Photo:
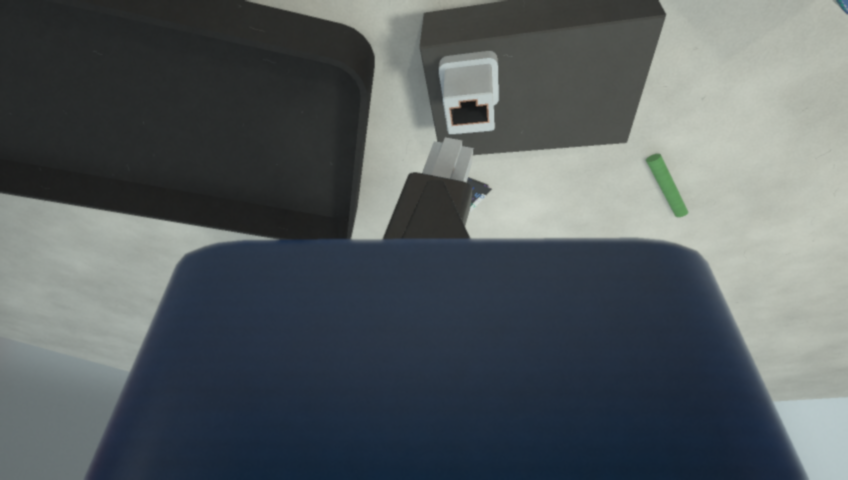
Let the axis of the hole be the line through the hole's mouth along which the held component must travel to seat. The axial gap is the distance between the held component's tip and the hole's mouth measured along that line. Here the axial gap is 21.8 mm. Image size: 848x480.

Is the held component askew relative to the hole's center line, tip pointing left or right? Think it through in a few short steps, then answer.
Tip at x=453, y=152
10 mm back along its center line: x=444, y=177
If it were straight, that would be at x=452, y=177
The difference has a component of 7.8 px left
At about 3.57 px/mm, that's 7.8 / 3.57 = 2.2 mm
Its rear end leans asin(2.2 / 10) = 13° that way, so its tip points right
Final answer: Right
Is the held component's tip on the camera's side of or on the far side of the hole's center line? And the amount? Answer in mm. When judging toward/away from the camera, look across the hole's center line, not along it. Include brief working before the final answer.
Tip at x=453, y=152, hole at x=469, y=115
Gap along the axis ≈ 21.8 mm
Pushed straight in, it lands at x=455, y=105
Its miss has a component of 10.2 px towards the camera
Scale that way ≈ 2.52 px/mm
Offset = 10.2 / 2.52 = 4.0 mm
Final answer: 4.0 mm to the camera's side
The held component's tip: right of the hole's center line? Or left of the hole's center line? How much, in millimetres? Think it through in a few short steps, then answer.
Tip at x=453, y=152, hole at x=469, y=115
Gap along the axis ≈ 21.8 mm
Pushed straight in, it lands at x=455, y=105
Its miss has a component of 14.6 px left
Scale that way ≈ 3.07 px/mm
Offset = 14.6 / 3.07 = 4.8 mm
Final answer: 4.8 mm left
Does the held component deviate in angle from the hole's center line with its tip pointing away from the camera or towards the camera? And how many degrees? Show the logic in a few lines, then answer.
Tip at x=453, y=152
10 mm back along its center line: x=444, y=177
If it were straight, that would be at x=452, y=177
The difference has a component of 1.0 px away from the camera
At about 2.47 px/mm, that's 1.0 / 2.47 = 0.4 mm
Its rear end leans asin(0.4 / 10) = 2° that way, so its tip points towards the camera
Final answer: 2° towards
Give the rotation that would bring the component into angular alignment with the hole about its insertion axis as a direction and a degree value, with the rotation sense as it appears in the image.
anticlockwise 8 deg
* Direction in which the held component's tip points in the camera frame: [0.28, -0.82, 0.50]
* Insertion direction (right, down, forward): [0.07, -0.82, 0.57]
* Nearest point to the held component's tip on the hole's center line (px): x=469, y=162
